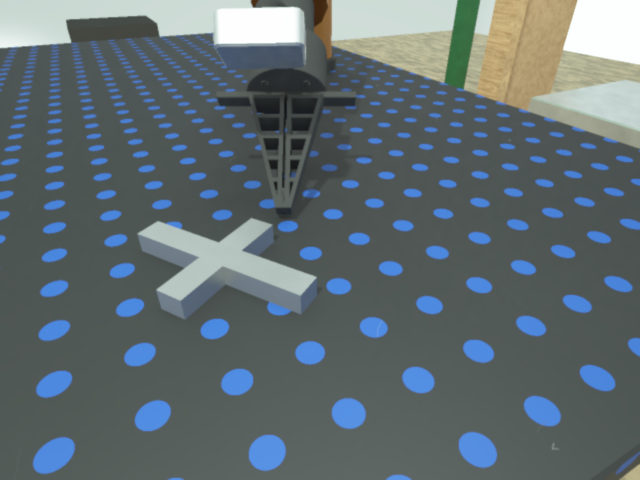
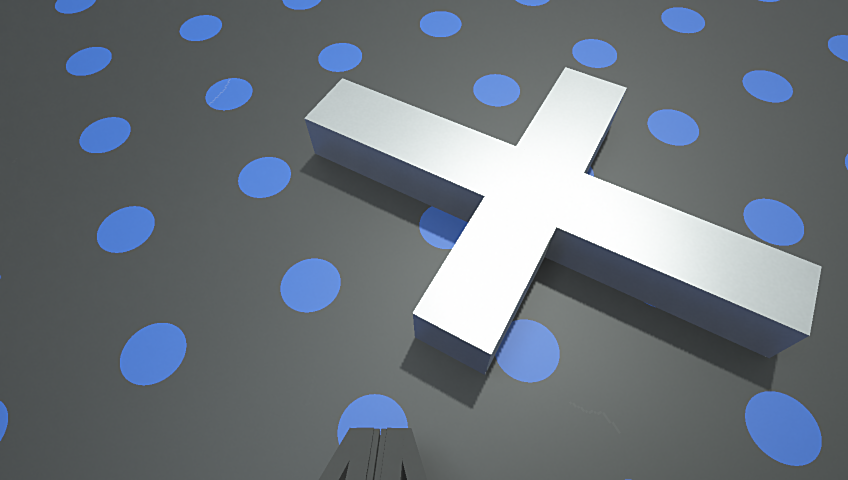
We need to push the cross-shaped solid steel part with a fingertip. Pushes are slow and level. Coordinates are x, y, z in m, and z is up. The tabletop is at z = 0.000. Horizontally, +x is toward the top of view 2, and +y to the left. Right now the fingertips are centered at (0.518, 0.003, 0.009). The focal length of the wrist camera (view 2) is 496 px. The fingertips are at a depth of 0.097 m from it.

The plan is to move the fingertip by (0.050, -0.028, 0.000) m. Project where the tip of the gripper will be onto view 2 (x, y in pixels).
(504, 238)

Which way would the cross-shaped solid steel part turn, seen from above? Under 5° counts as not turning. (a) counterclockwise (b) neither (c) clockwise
b

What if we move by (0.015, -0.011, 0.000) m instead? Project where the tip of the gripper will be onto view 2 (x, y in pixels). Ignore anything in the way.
(437, 380)

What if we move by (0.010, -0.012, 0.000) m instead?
(440, 403)
